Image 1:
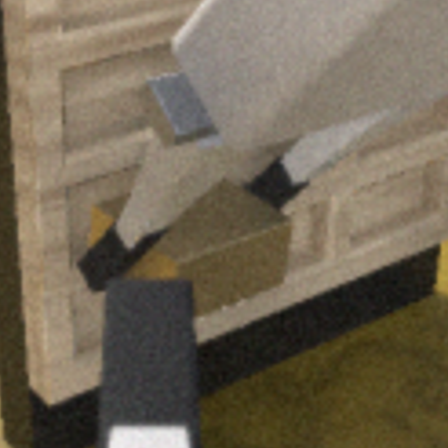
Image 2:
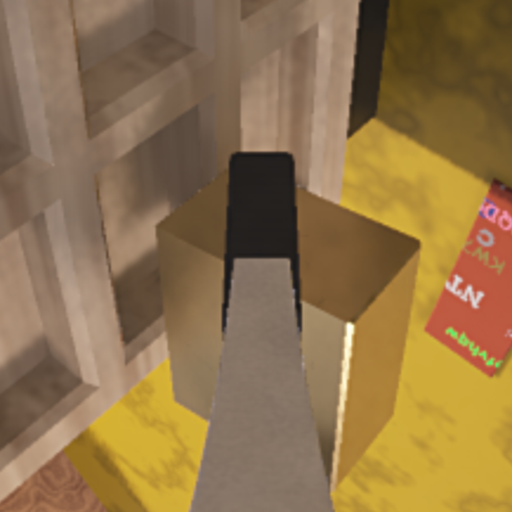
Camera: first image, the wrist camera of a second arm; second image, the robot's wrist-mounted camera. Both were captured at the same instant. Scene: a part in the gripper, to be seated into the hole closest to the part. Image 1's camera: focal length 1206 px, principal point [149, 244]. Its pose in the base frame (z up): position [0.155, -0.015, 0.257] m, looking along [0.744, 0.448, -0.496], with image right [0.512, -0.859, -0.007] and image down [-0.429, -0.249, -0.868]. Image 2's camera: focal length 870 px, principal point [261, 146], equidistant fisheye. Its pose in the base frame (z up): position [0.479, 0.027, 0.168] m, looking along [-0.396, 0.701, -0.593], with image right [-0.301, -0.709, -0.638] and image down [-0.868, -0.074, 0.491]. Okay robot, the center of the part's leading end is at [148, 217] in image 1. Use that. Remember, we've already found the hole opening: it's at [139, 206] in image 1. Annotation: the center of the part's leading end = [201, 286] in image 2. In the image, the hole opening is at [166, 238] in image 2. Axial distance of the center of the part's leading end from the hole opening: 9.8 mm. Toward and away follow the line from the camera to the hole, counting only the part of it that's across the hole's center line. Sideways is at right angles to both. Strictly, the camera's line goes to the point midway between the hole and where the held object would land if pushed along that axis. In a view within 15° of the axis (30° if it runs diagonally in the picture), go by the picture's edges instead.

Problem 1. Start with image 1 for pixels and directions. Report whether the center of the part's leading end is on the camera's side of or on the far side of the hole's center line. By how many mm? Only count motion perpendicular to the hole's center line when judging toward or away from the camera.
4 mm to the camera's side
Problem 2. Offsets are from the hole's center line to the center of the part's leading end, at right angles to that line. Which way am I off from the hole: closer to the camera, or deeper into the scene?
Closer to the camera.
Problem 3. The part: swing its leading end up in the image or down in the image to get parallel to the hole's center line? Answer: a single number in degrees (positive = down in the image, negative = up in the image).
+0.1
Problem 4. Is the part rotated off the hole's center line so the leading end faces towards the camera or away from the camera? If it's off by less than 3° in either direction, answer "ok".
towards
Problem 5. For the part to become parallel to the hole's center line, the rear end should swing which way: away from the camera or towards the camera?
towards
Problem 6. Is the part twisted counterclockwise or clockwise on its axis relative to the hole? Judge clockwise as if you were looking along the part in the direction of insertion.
clockwise
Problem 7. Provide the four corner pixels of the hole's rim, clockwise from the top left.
[72, 191], [201, 150], [200, 220], [75, 264]
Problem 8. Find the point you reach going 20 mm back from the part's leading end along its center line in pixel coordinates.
[196, 249]
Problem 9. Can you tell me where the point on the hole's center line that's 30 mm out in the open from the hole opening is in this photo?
[204, 249]
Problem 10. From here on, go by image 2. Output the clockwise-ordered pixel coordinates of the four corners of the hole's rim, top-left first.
[104, 178], [207, 107], [213, 283], [131, 353]
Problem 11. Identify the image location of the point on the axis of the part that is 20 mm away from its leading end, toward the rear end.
[298, 337]
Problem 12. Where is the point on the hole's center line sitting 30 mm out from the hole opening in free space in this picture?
[303, 327]
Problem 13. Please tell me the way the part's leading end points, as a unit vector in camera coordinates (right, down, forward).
[-0.81, -0.34, 0.48]
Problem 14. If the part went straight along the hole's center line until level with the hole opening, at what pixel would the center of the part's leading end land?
[160, 258]
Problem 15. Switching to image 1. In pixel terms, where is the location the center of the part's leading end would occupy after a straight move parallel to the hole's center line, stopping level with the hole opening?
[128, 204]
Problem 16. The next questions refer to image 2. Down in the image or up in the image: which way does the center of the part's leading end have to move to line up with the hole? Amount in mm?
4 mm up
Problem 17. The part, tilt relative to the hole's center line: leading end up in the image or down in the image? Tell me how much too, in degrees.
5.1° down
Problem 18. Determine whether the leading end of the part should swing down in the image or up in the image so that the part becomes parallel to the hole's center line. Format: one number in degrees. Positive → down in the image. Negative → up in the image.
-5.1
